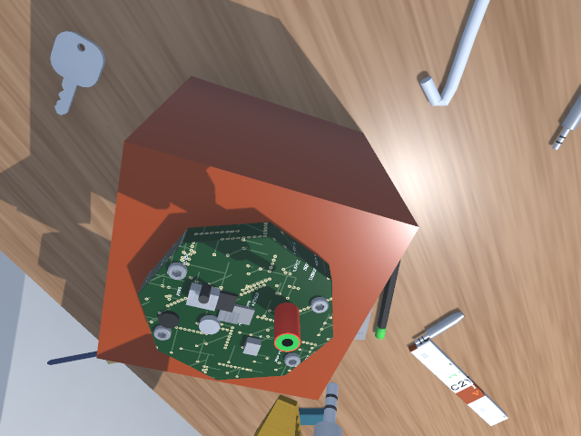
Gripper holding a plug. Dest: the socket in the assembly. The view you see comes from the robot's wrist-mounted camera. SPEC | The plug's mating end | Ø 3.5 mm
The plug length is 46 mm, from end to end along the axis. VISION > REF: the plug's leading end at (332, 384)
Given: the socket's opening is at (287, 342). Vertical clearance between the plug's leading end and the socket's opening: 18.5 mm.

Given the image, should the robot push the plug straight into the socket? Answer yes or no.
No. Swing the plug's rear end 12 deg right, pivoting on its tip. Move the plug 14 mm left and 1 mm farther from the camera. Then slide it straight in.
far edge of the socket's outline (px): (287, 346)
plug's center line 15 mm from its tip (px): (328, 433)
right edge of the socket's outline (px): (293, 342)
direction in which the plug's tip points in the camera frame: [0.18, -0.52, 0.84]
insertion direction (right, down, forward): [-0.03, -0.50, 0.86]
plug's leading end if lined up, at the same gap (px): (288, 389)
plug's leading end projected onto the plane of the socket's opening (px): (326, 337)
